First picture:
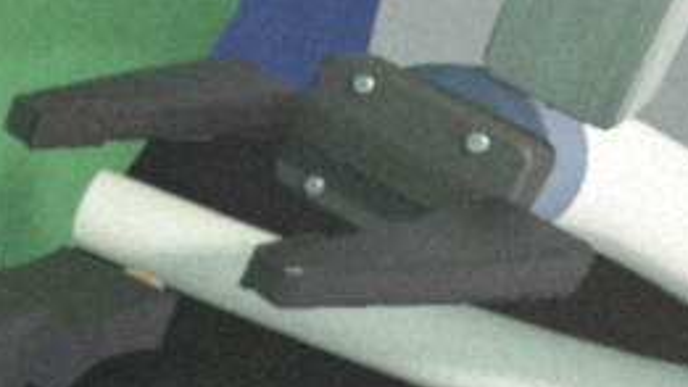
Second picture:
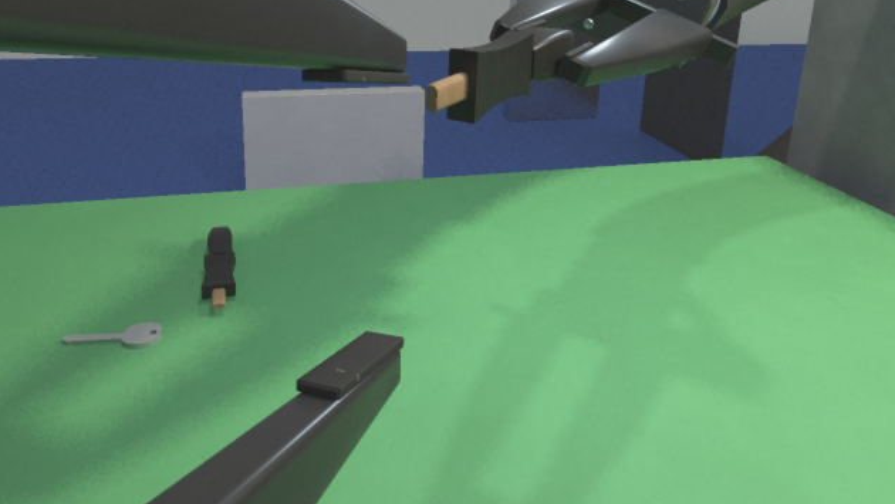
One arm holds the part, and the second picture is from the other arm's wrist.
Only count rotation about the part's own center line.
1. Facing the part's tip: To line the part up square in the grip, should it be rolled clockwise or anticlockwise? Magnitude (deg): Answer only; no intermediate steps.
clockwise, 19 degrees
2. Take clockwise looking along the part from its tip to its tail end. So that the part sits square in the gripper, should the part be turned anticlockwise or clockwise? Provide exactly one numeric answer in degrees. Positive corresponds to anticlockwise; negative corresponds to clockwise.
-19
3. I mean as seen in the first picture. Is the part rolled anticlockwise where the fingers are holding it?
no
